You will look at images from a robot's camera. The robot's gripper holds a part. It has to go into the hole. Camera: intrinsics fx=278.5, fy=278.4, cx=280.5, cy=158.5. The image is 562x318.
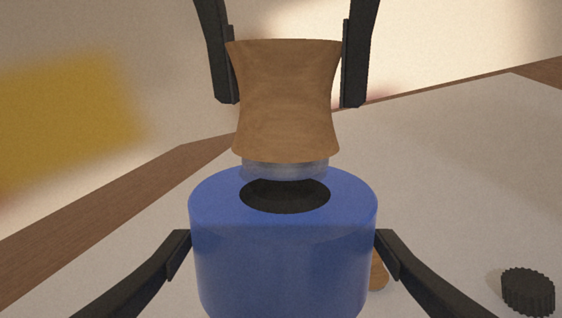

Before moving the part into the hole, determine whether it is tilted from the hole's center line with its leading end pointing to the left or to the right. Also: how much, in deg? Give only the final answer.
0 deg
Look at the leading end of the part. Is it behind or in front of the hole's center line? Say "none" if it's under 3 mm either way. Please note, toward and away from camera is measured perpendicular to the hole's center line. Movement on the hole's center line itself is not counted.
none
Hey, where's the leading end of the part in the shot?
(285, 165)
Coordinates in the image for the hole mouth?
(284, 191)
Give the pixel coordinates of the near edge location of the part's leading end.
(285, 180)
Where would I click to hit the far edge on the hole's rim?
(284, 175)
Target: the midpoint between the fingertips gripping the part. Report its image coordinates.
(286, 104)
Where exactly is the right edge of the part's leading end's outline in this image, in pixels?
(325, 165)
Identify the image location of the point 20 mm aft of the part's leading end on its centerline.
(285, 101)
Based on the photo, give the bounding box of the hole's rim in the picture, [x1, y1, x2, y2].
[239, 175, 330, 213]
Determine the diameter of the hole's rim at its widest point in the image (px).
92
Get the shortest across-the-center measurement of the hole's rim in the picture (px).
39
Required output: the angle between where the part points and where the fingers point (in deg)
9
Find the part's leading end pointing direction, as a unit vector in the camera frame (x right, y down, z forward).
[0.00, 0.95, 0.31]
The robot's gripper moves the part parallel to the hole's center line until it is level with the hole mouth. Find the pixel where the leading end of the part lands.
(285, 191)
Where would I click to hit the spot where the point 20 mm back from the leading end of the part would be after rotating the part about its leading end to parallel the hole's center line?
(285, 101)
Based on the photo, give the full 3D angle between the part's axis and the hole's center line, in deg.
0
